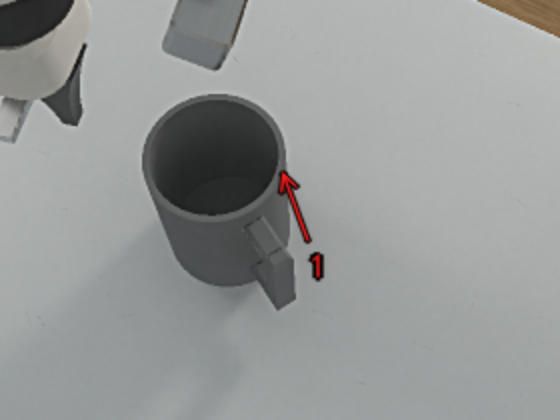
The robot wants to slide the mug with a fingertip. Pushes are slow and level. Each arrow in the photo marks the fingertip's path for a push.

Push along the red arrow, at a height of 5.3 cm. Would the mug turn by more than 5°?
Yes.
